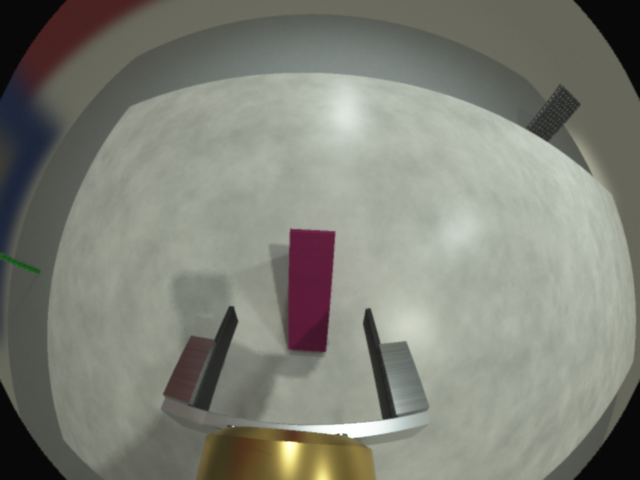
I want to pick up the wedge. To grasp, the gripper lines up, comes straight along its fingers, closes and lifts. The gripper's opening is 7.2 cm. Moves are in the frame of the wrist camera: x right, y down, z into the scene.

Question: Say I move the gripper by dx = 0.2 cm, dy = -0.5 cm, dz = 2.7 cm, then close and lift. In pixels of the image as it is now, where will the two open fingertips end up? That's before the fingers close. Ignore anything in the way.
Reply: (253, 294) and (359, 295)

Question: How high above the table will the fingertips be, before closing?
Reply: 2.8 cm

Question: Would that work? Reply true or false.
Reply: false

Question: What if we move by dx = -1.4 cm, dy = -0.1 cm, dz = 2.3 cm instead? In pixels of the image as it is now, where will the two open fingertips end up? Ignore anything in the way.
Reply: (229, 300) and (335, 303)

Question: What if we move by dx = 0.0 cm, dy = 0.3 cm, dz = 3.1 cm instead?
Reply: (252, 303) and (355, 305)

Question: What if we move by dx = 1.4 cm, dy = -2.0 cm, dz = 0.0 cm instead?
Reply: (257, 280) and (389, 280)

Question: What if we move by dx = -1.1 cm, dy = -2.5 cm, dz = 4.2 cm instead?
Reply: (241, 262) and (338, 263)

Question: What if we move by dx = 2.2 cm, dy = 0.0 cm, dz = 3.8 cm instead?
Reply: (284, 298) and (382, 297)

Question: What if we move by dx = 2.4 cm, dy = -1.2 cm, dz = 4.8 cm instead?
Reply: (288, 280) and (382, 279)

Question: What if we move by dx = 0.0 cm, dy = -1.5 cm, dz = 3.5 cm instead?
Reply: (252, 278) and (355, 279)
